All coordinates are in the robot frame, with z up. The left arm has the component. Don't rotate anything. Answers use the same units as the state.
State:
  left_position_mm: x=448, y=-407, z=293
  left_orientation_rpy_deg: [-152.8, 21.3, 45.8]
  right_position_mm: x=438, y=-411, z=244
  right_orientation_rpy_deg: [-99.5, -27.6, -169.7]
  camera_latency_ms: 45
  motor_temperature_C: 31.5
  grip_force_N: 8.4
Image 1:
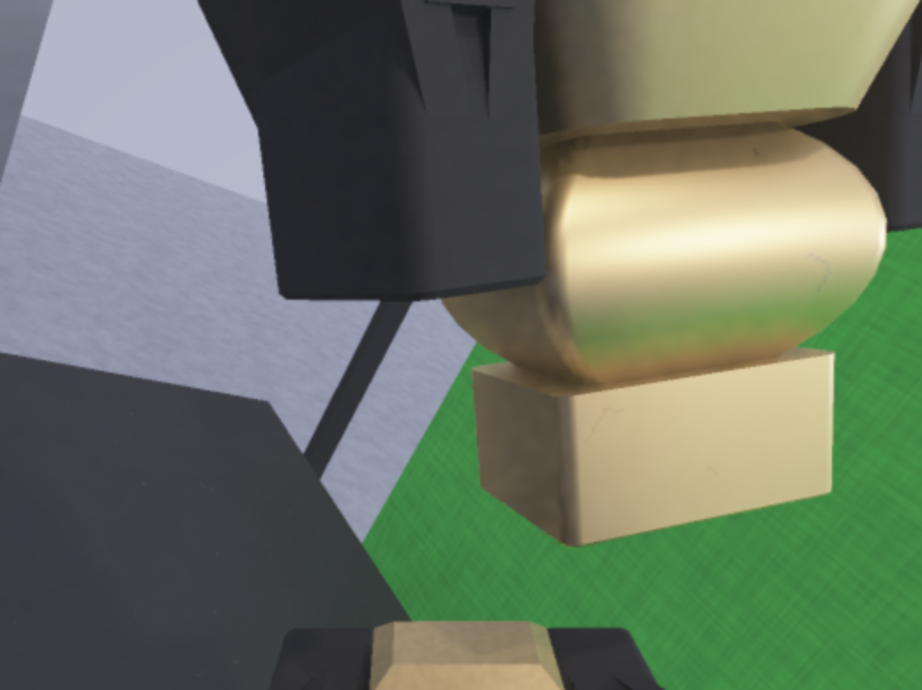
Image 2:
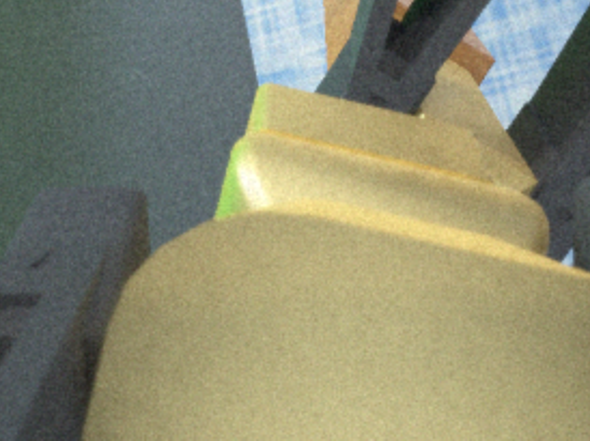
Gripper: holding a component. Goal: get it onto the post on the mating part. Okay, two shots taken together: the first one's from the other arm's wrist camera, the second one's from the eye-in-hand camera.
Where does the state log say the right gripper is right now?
x=438, y=-411, z=244
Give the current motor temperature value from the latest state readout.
31.5 C
